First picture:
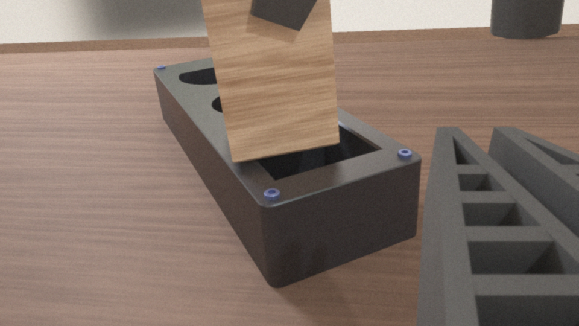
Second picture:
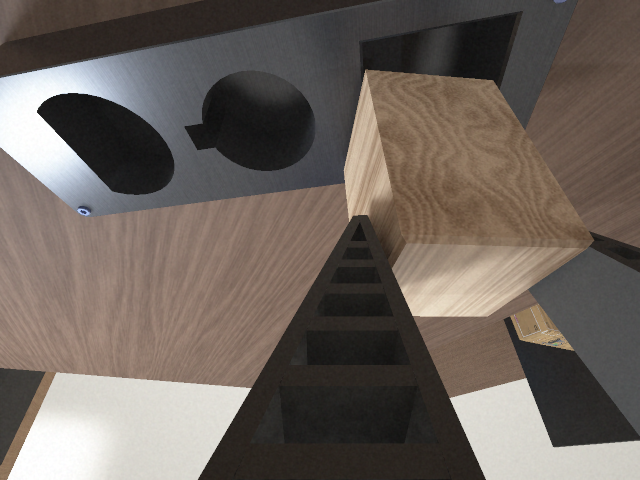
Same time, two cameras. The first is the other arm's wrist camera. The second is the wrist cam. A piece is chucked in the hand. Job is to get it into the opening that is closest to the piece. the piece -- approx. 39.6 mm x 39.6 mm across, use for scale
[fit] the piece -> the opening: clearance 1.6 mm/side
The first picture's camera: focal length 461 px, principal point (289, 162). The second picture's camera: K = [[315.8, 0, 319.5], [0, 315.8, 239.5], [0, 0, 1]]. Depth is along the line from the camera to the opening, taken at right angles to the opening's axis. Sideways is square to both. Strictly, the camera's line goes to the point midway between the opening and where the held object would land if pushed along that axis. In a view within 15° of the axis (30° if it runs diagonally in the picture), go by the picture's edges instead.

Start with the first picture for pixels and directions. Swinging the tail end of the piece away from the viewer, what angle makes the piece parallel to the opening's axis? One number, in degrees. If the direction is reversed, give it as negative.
+1

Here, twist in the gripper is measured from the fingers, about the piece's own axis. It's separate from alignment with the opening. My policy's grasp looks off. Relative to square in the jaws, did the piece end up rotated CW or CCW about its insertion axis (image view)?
CW

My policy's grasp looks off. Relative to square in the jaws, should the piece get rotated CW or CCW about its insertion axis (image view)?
CCW

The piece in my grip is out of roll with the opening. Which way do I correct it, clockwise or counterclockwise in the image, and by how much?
Counterclockwise, by 15°.

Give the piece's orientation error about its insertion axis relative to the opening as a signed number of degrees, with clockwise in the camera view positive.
15°

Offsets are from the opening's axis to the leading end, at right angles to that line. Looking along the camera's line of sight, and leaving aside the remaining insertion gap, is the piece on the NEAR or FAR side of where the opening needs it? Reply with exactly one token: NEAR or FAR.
FAR

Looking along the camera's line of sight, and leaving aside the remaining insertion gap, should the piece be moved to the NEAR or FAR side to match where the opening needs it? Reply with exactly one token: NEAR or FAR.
NEAR

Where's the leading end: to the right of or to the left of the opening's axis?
left

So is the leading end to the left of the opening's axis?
yes

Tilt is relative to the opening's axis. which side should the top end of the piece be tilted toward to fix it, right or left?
right

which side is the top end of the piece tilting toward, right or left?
left
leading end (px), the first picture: (278, 133)
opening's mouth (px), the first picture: (303, 141)
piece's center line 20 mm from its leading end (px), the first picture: (272, 85)
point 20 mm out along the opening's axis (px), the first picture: (300, 93)
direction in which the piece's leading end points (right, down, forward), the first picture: [0.11, 0.87, 0.48]
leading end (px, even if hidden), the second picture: (408, 129)
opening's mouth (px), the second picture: (429, 101)
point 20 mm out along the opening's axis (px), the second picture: (445, 136)
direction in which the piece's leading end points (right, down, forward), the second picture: [-0.03, -0.83, 0.56]
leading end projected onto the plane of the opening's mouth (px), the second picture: (406, 124)
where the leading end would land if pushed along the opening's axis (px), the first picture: (279, 140)
